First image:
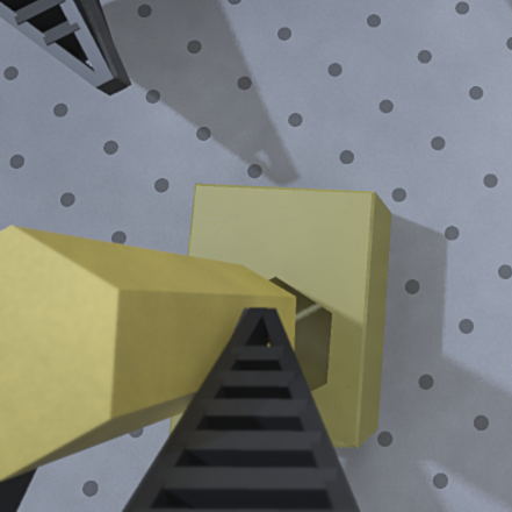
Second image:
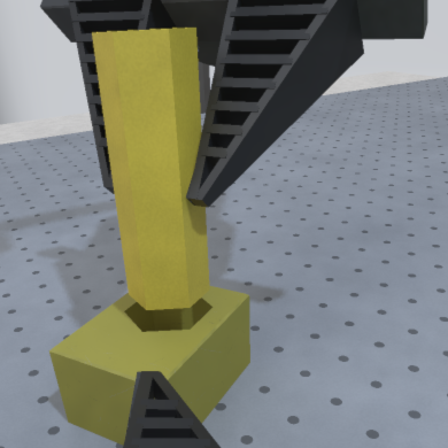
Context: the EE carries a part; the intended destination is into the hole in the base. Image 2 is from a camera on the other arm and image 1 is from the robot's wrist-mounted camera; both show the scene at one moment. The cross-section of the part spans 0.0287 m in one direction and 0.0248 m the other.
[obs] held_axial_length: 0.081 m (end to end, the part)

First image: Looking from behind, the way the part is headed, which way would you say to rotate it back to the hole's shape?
Clockwise.

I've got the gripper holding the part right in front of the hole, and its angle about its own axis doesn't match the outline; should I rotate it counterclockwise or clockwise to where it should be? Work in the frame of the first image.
Rotate it 1.9° clockwise.

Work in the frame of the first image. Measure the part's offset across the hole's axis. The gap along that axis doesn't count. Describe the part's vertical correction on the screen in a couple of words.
Move it down

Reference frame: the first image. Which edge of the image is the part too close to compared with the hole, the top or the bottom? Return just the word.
top

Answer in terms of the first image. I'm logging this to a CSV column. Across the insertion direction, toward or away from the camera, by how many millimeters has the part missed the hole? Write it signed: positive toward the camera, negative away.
-3.8

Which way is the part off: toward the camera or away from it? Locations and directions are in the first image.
Away from the camera, 3.8 mm.

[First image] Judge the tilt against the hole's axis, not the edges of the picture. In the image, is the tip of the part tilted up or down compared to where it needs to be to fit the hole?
up

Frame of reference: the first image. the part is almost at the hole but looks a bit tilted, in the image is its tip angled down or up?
its tip is angled up.

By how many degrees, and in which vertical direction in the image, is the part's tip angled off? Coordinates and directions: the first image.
2.2° up
